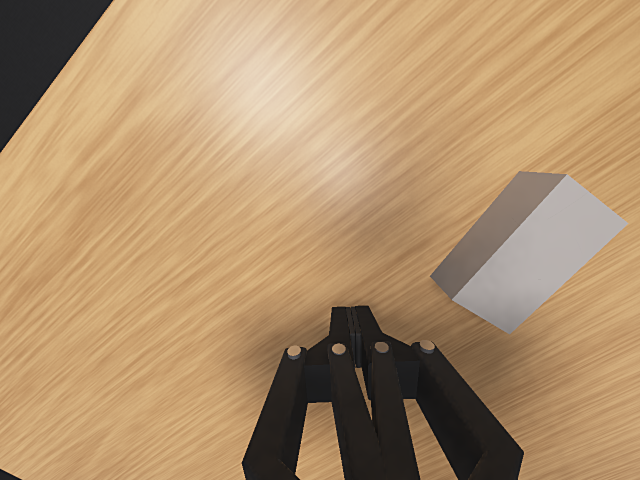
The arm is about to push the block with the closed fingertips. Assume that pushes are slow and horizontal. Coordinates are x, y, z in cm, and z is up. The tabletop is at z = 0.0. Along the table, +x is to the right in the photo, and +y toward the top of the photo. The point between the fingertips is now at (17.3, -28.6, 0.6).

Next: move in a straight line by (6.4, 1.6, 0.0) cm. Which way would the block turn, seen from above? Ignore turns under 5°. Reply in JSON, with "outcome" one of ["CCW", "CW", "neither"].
{"outcome": "CCW"}
